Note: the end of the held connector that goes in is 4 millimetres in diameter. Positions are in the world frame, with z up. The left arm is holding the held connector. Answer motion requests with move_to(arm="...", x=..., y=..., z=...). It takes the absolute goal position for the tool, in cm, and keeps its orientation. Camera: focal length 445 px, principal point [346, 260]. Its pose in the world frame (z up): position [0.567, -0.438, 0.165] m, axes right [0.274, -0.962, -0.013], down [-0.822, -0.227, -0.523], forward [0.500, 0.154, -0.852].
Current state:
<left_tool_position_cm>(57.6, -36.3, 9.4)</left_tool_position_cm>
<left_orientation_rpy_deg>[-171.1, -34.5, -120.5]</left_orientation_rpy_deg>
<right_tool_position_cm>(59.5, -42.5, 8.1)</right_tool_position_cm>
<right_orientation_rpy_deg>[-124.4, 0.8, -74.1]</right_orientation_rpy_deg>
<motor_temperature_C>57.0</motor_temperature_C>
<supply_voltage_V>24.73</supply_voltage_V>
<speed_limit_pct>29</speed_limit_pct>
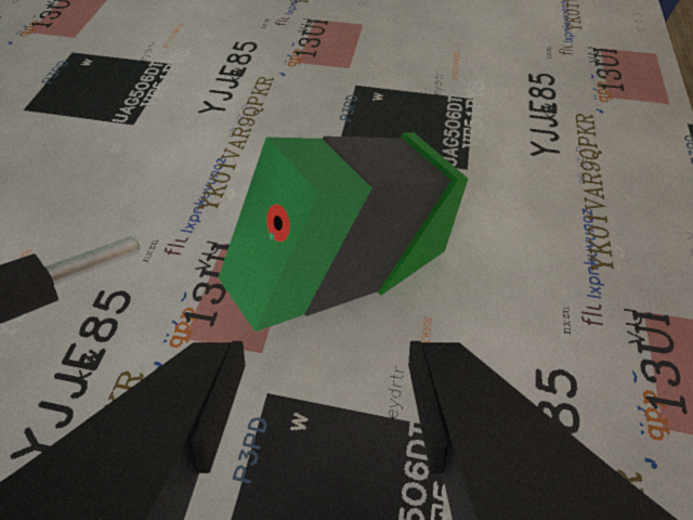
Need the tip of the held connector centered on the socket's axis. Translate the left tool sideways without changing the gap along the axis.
move_to(arm="left", x=57.6, y=-36.4, z=9.5)
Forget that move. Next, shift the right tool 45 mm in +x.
move_to(arm="right", x=64.0, y=-42.5, z=8.1)
